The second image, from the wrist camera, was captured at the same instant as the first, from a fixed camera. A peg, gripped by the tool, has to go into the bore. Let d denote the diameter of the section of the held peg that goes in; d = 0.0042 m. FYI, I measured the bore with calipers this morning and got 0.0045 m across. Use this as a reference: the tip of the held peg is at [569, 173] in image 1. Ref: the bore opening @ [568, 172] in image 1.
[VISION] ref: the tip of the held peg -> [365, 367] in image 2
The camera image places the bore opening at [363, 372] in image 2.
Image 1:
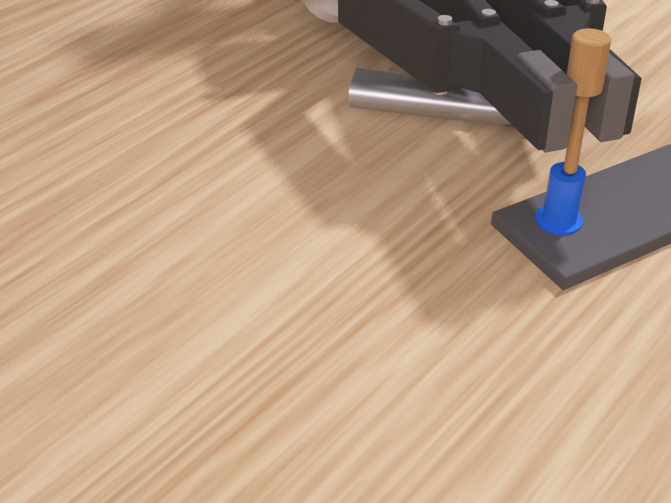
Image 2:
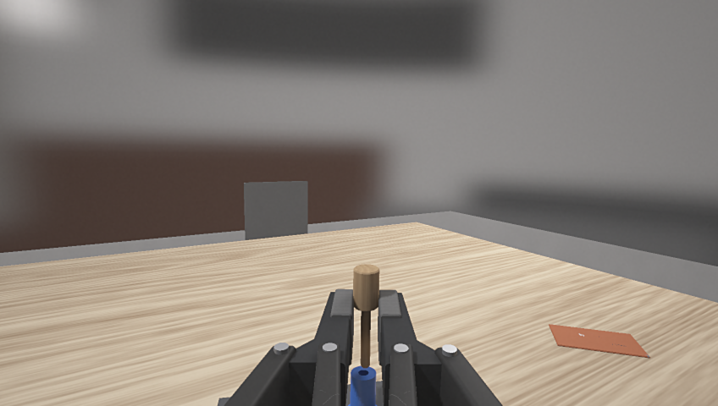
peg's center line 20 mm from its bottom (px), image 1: [578, 116]
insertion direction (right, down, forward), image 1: [-0.01, 0.76, 0.65]
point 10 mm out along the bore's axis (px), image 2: [364, 351]
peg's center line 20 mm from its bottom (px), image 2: [365, 325]
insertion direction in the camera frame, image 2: [-0.02, 0.99, 0.15]
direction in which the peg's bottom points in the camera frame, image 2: [-0.01, 0.98, 0.22]
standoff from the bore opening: 1 mm
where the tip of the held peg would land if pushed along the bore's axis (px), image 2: [365, 370]
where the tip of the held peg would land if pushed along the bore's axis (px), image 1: [569, 176]

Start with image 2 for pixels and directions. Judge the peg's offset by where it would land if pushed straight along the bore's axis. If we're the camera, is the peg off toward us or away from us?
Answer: away from us

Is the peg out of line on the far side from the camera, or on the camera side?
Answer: On the far side from the camera, 2 mm.

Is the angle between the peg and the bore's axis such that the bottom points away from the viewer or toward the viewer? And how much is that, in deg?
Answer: away, 4°

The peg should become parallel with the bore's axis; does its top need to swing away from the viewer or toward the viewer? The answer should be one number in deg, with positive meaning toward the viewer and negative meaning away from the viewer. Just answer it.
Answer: -4

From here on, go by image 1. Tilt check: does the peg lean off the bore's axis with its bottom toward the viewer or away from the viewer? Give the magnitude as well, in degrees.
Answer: toward, 3°

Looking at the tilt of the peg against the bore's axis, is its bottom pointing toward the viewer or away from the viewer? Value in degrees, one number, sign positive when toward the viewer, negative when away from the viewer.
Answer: 3
